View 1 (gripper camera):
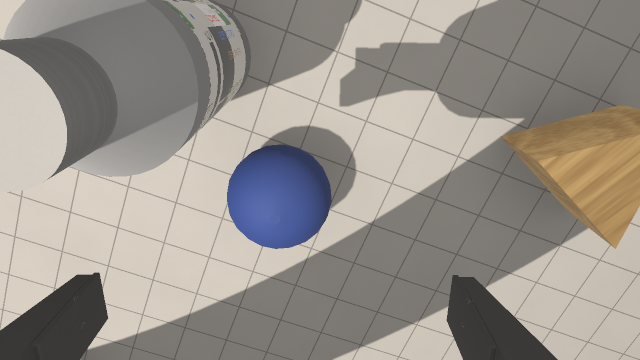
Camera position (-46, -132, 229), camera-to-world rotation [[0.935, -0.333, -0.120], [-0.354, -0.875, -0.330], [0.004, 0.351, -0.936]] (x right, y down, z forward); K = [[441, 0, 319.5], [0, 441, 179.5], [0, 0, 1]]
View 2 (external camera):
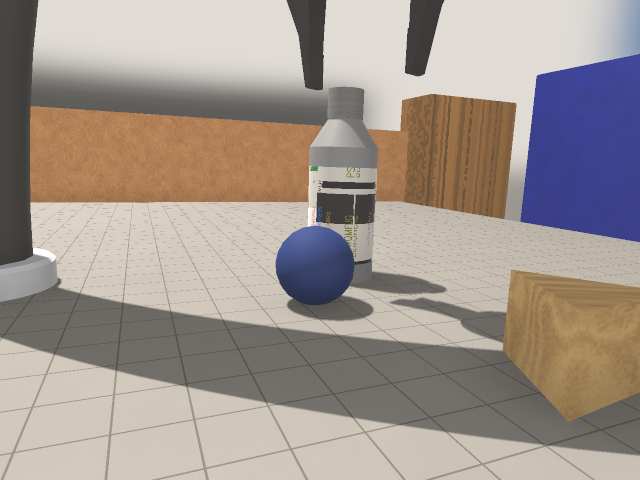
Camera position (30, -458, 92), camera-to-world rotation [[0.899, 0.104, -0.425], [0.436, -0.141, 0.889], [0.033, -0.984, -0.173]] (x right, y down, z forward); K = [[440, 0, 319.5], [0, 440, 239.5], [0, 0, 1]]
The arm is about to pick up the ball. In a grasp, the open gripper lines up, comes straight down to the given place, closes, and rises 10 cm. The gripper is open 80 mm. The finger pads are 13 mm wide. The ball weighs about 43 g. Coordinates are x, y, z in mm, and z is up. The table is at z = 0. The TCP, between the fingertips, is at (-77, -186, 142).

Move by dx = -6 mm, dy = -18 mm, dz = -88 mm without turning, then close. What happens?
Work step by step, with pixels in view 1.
Open fingertips: (206, 211) and (390, 213)
Their height above the table: 54 mm
Way in: clear.
Between the pads: nothing. They close 3 mm short of it.
Answer: The fingers miss it, and close on air.
